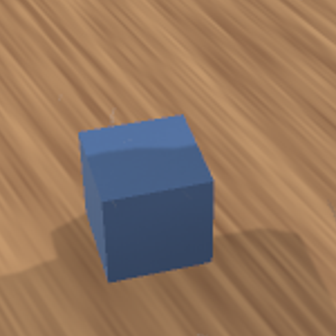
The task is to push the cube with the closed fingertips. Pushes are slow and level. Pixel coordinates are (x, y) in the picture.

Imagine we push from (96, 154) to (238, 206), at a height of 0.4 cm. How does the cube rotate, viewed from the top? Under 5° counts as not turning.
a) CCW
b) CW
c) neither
b
